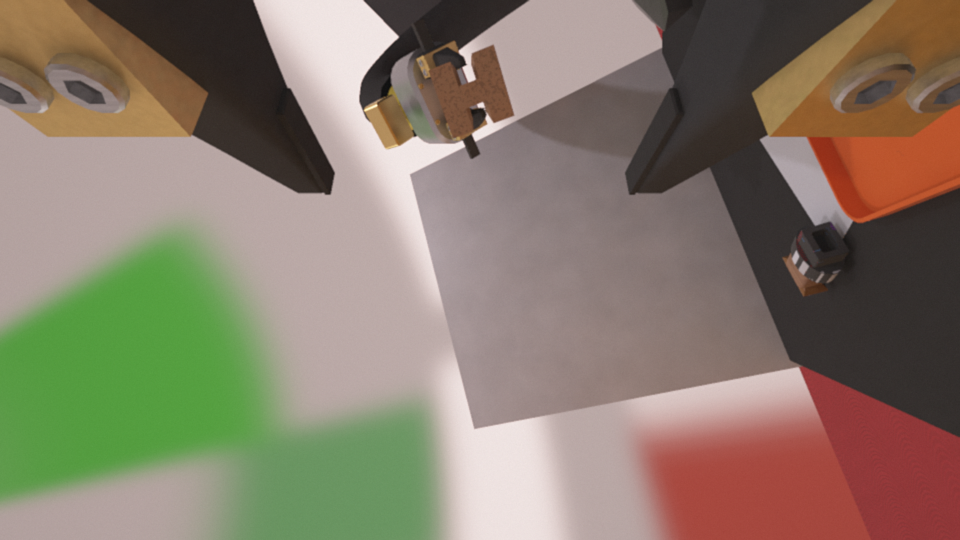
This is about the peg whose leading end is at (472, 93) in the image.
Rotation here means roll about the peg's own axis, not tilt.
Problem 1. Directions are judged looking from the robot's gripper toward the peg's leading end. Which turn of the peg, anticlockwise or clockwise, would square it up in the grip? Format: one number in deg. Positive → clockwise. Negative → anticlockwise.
4
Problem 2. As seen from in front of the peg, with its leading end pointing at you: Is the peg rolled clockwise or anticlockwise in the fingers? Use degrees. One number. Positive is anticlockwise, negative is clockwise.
-4
